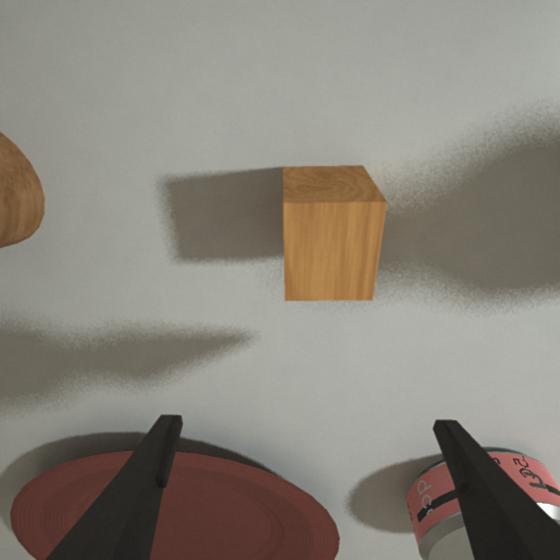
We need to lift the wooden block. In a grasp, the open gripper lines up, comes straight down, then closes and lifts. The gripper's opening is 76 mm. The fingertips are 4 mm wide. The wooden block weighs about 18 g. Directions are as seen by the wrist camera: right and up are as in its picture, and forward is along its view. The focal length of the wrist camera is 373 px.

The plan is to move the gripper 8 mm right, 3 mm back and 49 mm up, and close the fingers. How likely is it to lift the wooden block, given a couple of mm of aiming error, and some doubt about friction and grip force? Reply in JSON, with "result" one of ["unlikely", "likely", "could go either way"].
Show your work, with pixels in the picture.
Open fingertips: [206, 256] and [463, 261]
Their height above the table: 32 mm
Way in: clear.
The fingers overlap it by 3 mm from their tips.
Width at the pads: 26 mm
Once gripped, the pads press on it head-on.
Weight: about 18 g
Center of mass: [325, 229], 3 mm horizontally from the middle of where it's gripped
The pads can hold that.
Answer: {"result": "likely"}
